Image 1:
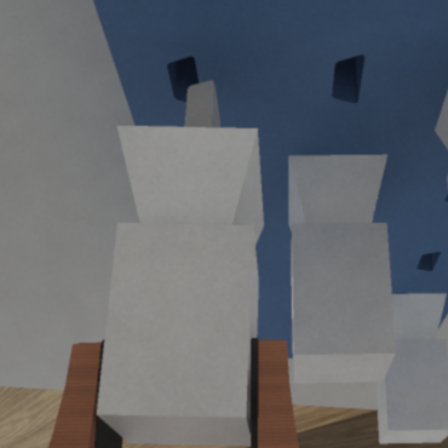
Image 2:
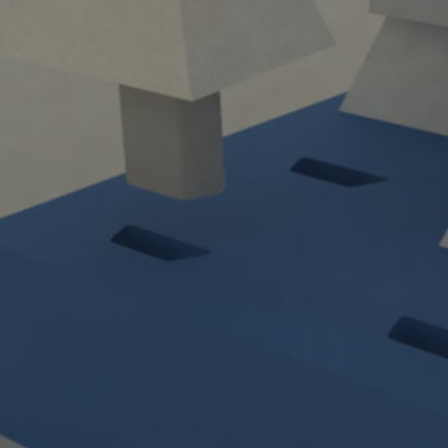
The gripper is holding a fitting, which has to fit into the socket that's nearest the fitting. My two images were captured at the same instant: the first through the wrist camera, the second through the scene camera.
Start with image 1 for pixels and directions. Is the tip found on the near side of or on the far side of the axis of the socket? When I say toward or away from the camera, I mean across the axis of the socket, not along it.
near side
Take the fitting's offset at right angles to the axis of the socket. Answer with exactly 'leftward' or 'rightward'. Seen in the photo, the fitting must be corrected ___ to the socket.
leftward
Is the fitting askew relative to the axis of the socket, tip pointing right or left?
right
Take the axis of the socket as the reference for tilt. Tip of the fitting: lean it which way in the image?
Left
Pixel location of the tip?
(204, 103)
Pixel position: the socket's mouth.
(184, 82)
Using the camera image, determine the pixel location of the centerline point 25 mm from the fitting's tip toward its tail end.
(196, 226)
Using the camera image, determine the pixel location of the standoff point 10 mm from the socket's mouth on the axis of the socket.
(183, 127)
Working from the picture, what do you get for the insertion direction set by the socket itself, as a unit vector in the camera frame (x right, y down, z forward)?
[-0.02, -0.95, 0.31]
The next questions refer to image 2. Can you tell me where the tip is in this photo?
(169, 185)
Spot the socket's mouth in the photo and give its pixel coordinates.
(154, 244)
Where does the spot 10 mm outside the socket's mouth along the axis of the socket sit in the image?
(150, 161)
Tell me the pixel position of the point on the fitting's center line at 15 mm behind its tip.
(160, 60)
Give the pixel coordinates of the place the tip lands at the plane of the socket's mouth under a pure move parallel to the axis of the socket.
(171, 232)
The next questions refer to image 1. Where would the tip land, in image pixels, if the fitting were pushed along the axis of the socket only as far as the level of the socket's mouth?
(205, 77)
